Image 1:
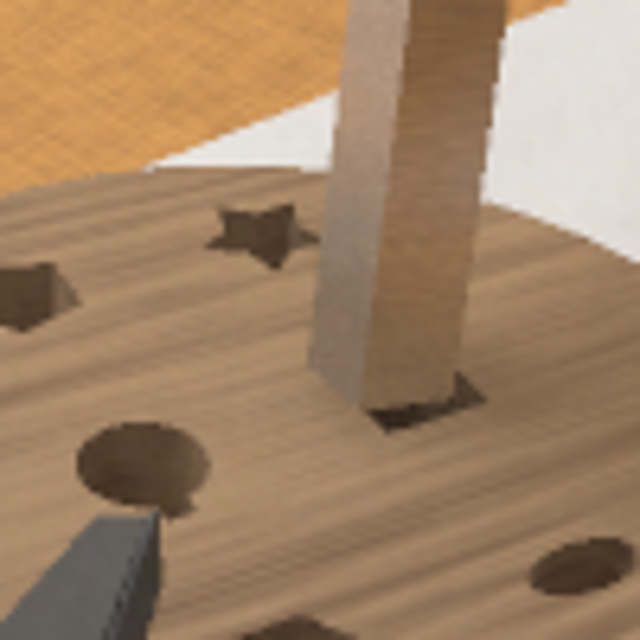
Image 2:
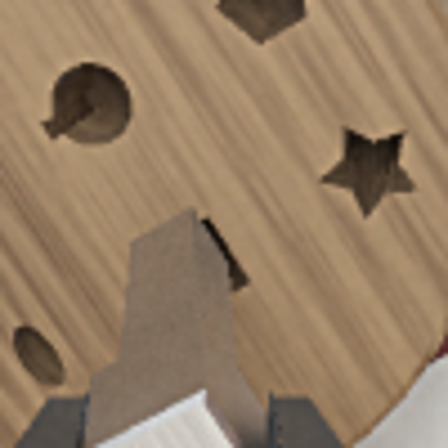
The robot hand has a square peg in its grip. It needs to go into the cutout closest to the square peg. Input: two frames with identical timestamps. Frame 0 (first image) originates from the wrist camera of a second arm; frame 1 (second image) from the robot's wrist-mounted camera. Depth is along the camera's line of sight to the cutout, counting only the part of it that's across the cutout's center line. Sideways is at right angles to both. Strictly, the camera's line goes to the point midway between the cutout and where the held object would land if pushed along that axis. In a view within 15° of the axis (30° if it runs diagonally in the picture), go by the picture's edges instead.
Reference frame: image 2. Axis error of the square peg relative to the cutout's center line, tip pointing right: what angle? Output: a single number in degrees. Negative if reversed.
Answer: -11
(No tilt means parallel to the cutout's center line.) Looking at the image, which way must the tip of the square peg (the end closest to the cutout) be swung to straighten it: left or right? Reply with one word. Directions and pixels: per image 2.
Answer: right
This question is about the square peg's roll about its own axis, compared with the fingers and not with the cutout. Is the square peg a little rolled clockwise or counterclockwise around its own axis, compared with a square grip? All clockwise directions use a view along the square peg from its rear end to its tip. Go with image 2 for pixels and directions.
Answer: counterclockwise
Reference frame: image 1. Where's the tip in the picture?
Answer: (378, 384)
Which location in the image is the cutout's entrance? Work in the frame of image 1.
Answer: (408, 384)
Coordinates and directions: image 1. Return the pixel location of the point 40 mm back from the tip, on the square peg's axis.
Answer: (419, 66)
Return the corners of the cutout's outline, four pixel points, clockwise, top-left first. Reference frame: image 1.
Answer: (325, 367), (426, 337), (491, 401), (387, 434)
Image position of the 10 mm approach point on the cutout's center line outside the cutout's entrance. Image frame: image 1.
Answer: (415, 317)
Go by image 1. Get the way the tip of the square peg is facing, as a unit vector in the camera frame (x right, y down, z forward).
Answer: [-0.13, 0.94, 0.31]
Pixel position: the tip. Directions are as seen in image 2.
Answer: (179, 251)
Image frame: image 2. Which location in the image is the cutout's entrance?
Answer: (197, 268)
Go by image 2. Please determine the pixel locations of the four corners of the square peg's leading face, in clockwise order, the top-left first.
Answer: (134, 241), (191, 208), (224, 262), (168, 293)
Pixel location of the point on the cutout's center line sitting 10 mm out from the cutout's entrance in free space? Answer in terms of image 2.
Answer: (186, 286)
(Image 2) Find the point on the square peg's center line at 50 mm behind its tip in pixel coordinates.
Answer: (179, 368)
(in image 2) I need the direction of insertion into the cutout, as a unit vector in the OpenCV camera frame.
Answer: [0.19, -0.22, 0.96]
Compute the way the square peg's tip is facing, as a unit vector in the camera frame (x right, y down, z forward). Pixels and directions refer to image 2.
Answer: [0.00, -0.26, 0.97]
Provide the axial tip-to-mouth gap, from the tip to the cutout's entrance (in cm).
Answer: 0.17 cm
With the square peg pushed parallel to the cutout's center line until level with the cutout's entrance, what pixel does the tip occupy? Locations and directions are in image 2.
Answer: (181, 248)
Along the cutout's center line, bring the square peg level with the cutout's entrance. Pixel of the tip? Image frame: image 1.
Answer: (377, 396)
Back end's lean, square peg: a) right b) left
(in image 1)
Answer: a
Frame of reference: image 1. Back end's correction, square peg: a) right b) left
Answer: b
